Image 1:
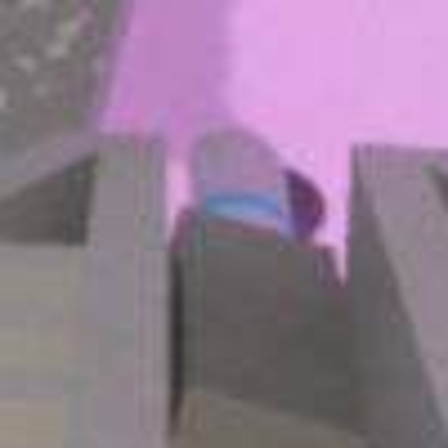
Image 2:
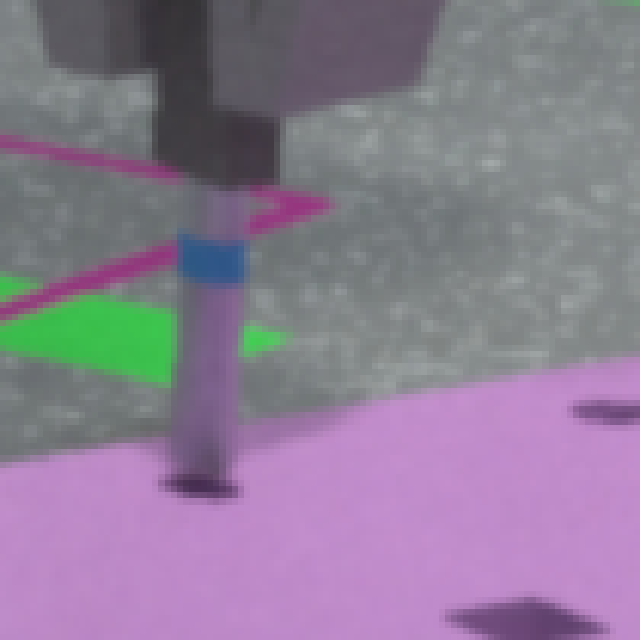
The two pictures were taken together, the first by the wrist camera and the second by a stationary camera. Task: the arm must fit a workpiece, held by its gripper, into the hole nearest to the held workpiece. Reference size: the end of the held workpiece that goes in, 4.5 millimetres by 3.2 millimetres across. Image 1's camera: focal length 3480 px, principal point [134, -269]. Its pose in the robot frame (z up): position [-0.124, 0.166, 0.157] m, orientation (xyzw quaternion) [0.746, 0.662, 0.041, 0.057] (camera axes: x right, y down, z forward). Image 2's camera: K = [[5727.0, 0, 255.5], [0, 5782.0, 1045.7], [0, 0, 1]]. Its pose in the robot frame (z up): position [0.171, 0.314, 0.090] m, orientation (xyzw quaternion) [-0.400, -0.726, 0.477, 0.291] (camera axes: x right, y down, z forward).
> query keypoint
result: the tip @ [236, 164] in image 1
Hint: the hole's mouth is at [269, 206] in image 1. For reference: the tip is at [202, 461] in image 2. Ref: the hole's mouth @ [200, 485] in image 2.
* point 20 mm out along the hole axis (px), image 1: [282, 344]
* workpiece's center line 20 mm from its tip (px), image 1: [248, 299]
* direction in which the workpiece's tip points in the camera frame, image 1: [0.00, -0.14, 0.99]
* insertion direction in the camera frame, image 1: [0.01, -0.14, 0.99]
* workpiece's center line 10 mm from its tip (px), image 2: [210, 276]
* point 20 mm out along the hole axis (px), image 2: [215, 109]
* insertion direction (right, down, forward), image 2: [-0.04, 0.93, 0.38]
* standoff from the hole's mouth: 0.6 mm
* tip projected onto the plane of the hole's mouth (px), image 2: [201, 471]
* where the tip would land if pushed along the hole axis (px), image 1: [236, 161]
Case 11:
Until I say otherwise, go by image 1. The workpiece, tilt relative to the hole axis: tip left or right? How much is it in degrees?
1° left
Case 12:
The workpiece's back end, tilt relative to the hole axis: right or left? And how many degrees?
1° right
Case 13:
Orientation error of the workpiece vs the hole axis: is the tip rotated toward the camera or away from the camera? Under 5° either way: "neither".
neither
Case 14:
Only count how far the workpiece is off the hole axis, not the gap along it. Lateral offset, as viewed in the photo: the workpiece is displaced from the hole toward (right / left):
Left
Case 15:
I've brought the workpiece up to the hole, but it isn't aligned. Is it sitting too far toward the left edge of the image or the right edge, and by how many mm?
The left edge, 1.4 mm
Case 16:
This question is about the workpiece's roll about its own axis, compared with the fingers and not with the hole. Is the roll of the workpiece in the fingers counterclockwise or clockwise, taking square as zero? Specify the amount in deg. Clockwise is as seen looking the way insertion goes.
14° clockwise
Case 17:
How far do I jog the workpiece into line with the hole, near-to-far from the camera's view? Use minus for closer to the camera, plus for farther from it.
+2.2 mm
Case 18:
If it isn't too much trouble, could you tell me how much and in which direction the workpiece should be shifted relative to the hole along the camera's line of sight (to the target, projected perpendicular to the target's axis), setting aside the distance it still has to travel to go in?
2.2 mm away from the camera
